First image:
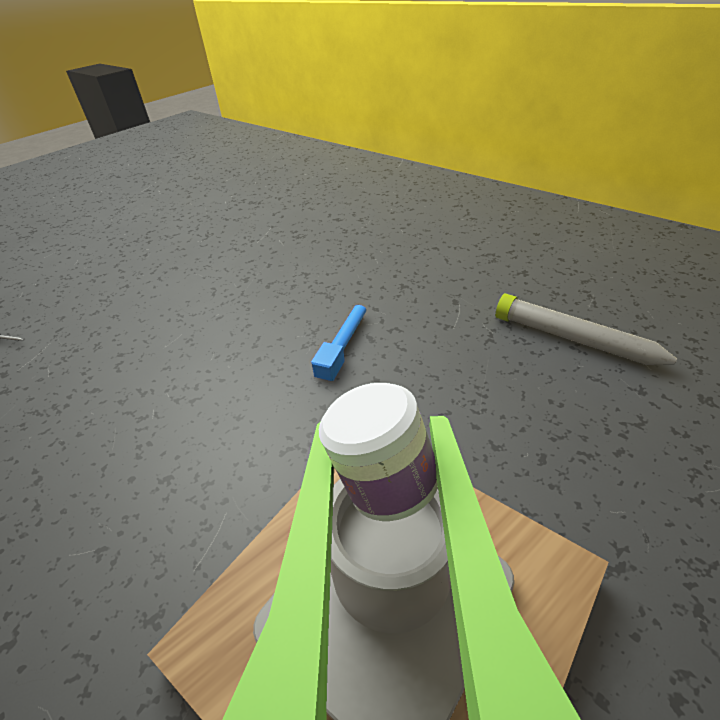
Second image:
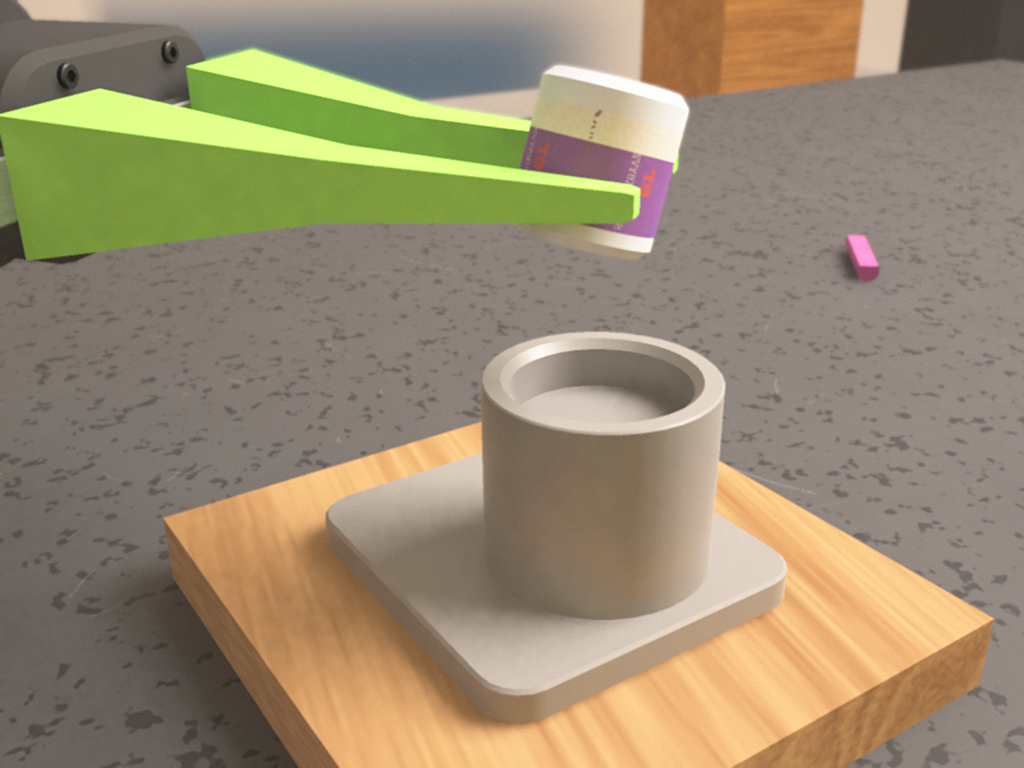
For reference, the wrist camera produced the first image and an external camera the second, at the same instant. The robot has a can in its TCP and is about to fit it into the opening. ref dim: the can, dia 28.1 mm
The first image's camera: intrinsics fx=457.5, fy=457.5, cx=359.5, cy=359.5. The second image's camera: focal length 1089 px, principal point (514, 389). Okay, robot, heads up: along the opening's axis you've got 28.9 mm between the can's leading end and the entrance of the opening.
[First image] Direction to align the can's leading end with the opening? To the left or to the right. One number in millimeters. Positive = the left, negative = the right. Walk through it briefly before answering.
Lower end at (396, 485), opening at (389, 517)
Gap along the axis ≈ 28.9 mm
Pushed straight in, it lands at (397, 530)
Its miss has a component of 7.7 px to the right
Scale that way ≈ 2.84 px/mm
Offset = 7.7 / 2.84 = 2.7 mm
Final answer: 2.7
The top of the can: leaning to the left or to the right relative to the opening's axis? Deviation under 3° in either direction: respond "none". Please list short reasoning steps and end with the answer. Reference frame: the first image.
Lower end at (396, 485)
30 mm back along its center line: (365, 413)
If it were straight, that would be at (395, 423)
The difference has a component of 30.1 px to the left
At about 3.75 px/mm, that's 30.1 / 3.75 = 8.0 mm
Its top leans asin(8.0 / 30) = 15° that way, so its lower end points to the right
Final answer: left
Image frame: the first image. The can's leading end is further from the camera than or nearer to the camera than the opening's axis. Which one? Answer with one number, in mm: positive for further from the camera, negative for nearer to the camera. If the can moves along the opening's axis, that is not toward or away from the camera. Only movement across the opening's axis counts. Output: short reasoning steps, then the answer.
The first image: lower end at (396, 485), opening at (389, 517)
The second image: lower end at (576, 242), opening at (601, 377)
Let g be the gap along the axis, d the offset away from the first image's camera, and s the offset to the right in the first image
s ≈ 2.7 mm
In the first image it looks 9.0 mm out along the axis: 0.47 g + 0.88 d - 0.01 s = 9.0
In the second image it looks 25.8 mm out along the axis: 0.91 g - 0.11 d - 0.4 s = 25.8
Solving: g = 28.9 mm, d = -5.2 mm
Final answer: -5.2
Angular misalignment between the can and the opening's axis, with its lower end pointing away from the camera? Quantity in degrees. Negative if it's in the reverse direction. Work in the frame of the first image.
-10
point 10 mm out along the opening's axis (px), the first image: (388, 502)
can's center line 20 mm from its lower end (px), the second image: (603, 139)
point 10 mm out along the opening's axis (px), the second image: (603, 331)
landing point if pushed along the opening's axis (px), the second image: (574, 378)
